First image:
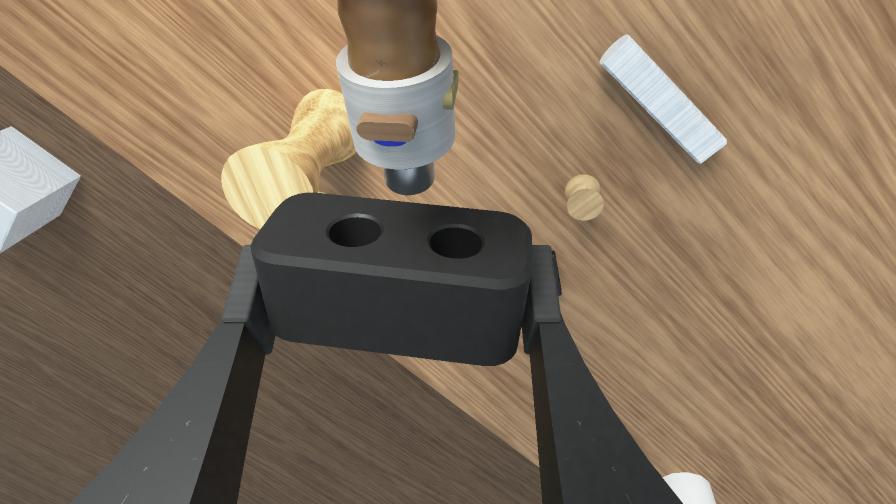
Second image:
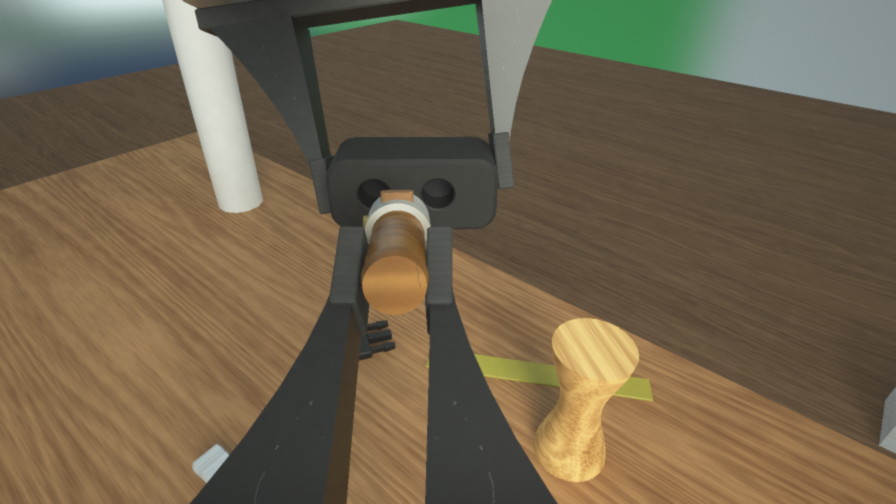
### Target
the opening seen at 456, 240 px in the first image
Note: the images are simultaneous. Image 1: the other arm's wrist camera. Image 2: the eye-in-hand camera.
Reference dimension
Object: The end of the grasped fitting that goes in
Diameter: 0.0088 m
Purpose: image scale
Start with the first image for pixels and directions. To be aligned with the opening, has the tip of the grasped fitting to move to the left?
no
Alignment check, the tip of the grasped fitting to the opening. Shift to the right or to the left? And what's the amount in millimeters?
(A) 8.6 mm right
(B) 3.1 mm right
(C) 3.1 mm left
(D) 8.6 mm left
A
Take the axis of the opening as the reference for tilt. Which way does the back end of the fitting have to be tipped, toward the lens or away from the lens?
Away from the lens
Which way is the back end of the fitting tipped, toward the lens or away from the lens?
Toward the lens
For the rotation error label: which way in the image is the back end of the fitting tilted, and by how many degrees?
Left, 4.7°
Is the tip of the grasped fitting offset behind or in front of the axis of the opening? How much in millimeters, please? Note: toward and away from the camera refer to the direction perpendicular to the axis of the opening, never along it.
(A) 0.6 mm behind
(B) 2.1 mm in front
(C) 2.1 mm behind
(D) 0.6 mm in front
A
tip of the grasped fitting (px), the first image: (410, 179)
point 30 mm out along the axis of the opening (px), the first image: (465, 81)
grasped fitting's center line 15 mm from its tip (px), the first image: (400, 103)
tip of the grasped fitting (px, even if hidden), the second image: (399, 212)
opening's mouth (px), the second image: (374, 195)
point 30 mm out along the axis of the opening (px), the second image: (361, 245)
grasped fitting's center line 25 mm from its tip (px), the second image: (397, 239)
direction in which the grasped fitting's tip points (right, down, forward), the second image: [-0.07, -0.33, 0.94]
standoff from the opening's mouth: 12.6 mm
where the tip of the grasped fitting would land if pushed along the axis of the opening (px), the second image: (402, 193)
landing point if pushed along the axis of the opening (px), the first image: (410, 237)
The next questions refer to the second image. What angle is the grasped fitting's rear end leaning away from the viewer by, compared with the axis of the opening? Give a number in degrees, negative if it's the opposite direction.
-12.2
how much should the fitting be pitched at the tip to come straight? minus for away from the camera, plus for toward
+12.2°
